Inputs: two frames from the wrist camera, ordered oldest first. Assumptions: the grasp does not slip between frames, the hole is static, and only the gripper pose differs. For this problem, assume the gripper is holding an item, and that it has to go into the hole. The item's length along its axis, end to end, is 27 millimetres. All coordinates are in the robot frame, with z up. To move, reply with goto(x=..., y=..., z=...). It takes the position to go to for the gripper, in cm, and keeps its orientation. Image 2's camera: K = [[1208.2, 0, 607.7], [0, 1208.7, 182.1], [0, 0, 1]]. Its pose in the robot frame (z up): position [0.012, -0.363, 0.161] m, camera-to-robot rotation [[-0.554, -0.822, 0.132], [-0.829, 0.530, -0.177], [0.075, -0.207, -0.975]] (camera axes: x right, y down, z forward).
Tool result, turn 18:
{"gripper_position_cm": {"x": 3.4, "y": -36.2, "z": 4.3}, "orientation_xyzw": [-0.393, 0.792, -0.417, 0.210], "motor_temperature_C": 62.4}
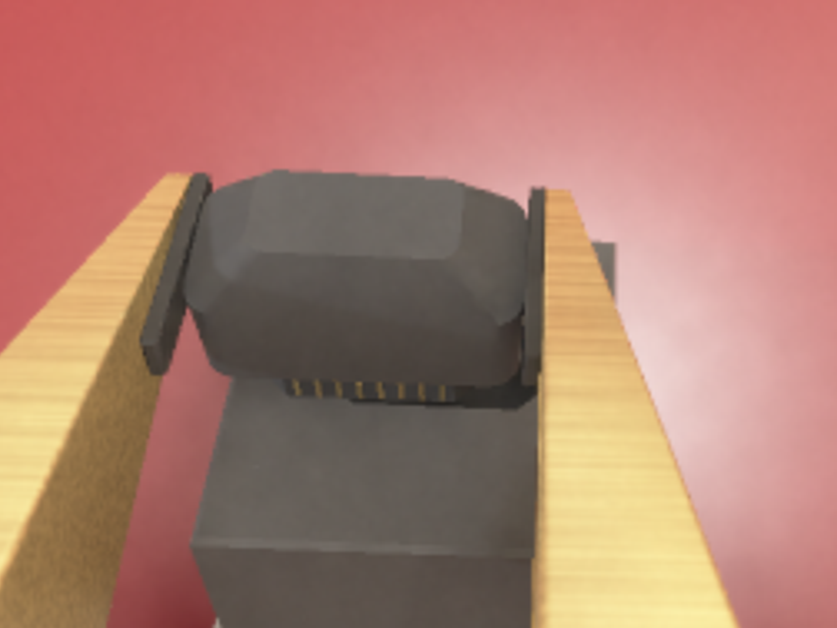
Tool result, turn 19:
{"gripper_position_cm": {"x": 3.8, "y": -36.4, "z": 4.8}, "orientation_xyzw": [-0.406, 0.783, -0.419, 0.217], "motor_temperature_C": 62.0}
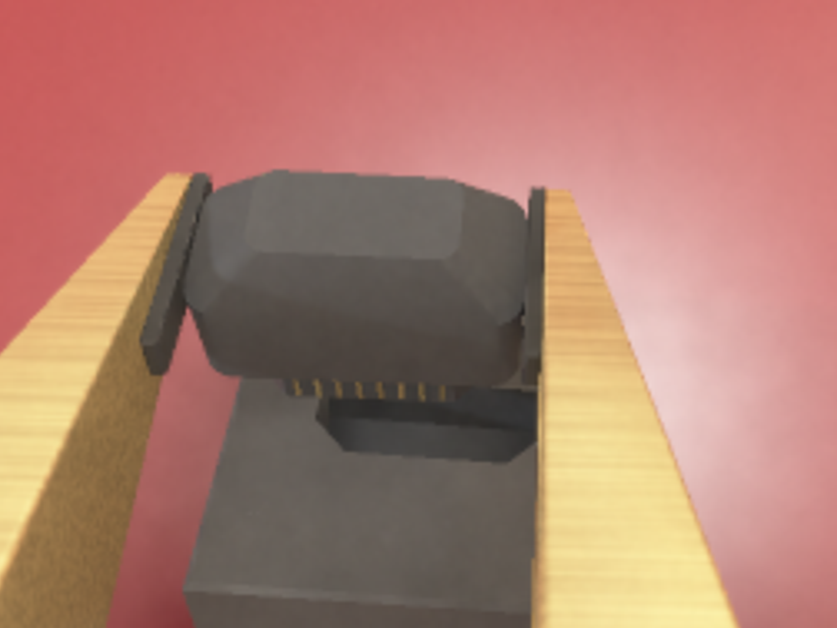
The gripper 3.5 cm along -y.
goto(x=3.8, y=-39.9, z=4.8)
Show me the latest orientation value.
[-0.406, 0.783, -0.419, 0.217]
